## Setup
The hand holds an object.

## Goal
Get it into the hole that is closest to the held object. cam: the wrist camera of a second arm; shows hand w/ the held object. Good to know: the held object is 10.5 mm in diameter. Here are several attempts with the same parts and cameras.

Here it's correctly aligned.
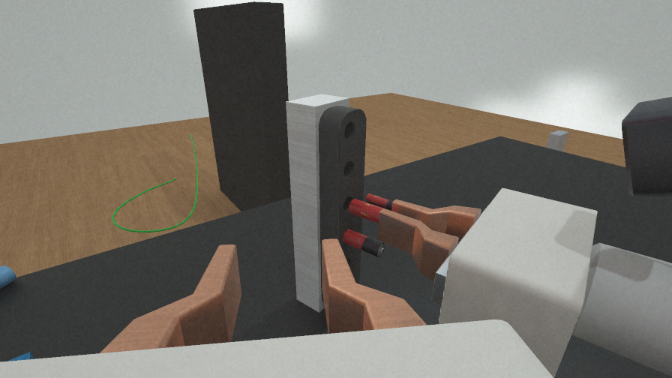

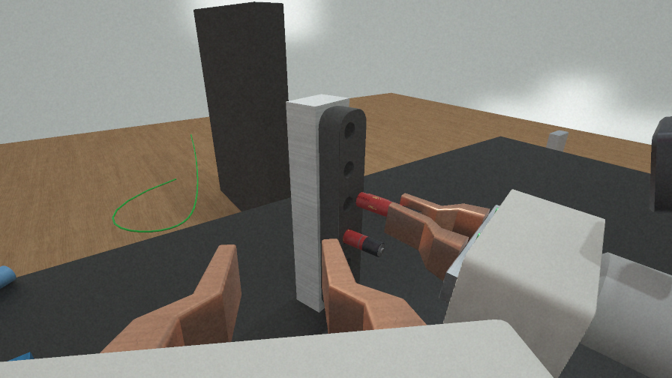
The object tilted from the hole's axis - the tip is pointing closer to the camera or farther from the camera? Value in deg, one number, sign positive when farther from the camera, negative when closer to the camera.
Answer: 0.9
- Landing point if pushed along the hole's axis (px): [351, 196]
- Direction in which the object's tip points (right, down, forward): [-0.79, -0.27, 0.56]
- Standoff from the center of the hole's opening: 0.68 cm

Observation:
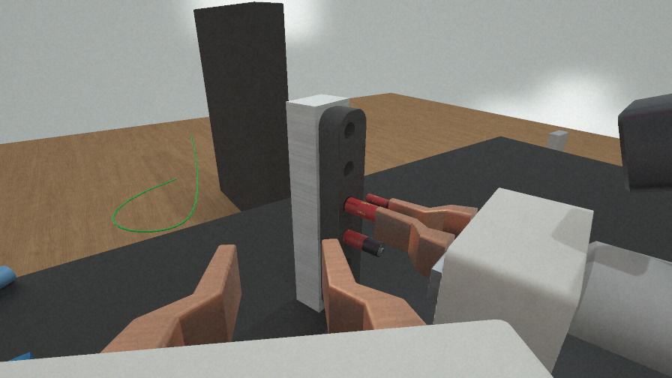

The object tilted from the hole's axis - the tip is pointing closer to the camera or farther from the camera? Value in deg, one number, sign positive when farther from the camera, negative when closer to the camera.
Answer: 0.0
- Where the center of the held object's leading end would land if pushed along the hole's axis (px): [346, 203]
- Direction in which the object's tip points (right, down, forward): [-0.80, -0.26, 0.55]
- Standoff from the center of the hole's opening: 0.20 cm

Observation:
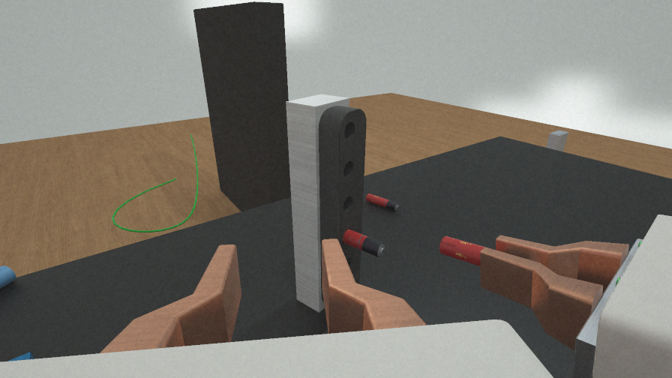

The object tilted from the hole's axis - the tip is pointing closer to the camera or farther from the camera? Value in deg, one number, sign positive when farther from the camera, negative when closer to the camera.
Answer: 15.5
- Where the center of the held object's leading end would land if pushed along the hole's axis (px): [344, 209]
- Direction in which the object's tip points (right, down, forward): [-0.65, -0.15, 0.75]
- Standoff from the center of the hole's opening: 7.10 cm

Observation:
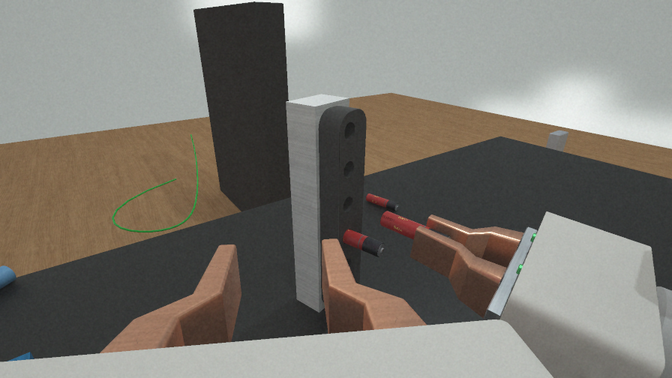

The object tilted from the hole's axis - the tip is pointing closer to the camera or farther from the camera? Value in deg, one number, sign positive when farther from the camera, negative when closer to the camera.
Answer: 4.6
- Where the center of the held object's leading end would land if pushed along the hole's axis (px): [349, 206]
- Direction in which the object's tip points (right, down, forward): [-0.74, -0.29, 0.61]
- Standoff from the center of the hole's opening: 2.82 cm
